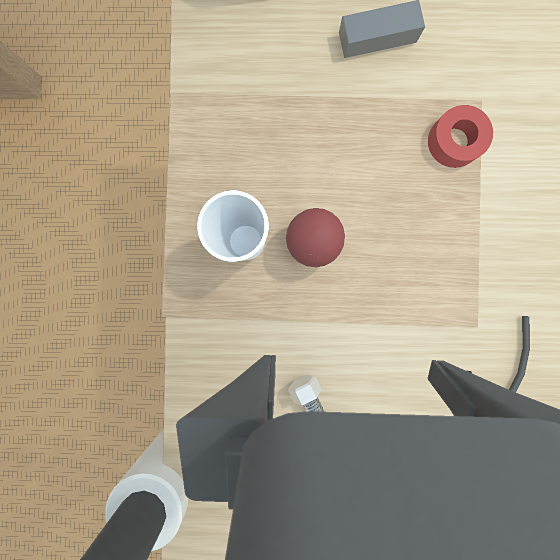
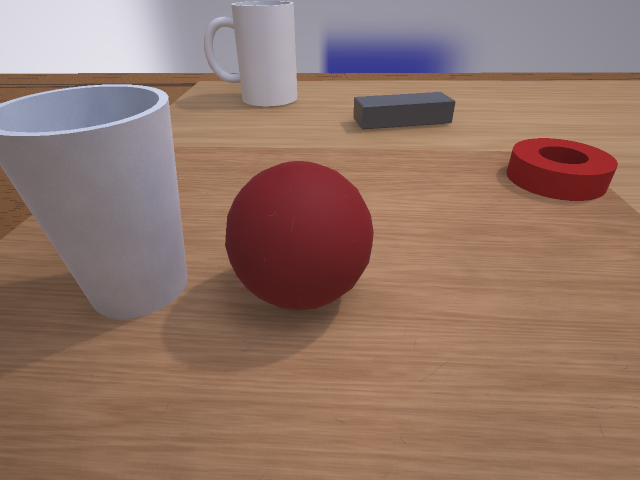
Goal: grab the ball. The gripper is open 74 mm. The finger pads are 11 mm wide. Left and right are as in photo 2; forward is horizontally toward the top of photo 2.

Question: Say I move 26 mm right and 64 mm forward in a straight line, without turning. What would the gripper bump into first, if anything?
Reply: Nothing
